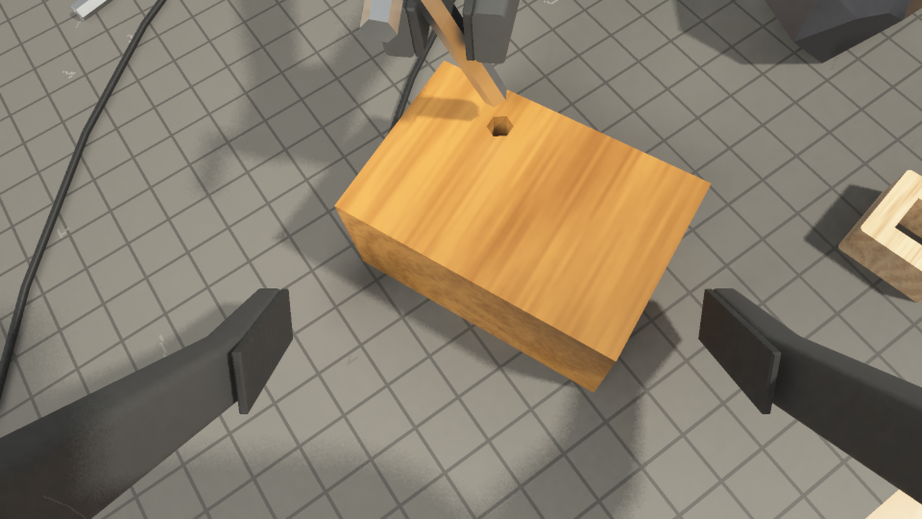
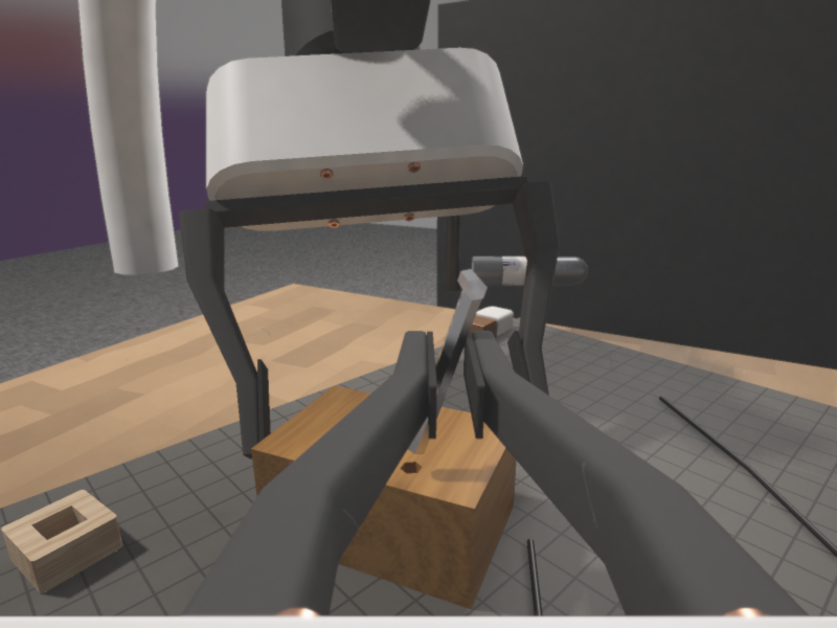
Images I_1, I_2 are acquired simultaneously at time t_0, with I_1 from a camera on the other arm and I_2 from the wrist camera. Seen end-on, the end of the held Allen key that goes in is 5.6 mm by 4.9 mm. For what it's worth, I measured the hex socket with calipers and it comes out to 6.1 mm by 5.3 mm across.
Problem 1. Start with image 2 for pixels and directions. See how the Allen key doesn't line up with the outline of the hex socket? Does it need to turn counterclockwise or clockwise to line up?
clockwise

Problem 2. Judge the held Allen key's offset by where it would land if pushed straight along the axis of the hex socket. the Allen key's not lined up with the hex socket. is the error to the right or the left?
to the right

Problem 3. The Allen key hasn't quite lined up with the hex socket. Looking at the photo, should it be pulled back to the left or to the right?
It should be pulled back to the left.

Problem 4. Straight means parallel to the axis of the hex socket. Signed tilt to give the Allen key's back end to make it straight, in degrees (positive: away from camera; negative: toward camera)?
-6.5°

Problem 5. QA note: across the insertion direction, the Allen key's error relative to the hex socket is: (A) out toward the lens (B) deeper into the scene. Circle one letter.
A

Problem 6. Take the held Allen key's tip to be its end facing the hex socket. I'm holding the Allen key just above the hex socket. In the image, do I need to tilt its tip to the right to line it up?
Yes

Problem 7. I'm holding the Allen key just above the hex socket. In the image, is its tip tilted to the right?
No

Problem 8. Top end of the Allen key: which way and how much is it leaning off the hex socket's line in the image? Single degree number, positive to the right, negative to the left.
19.4°
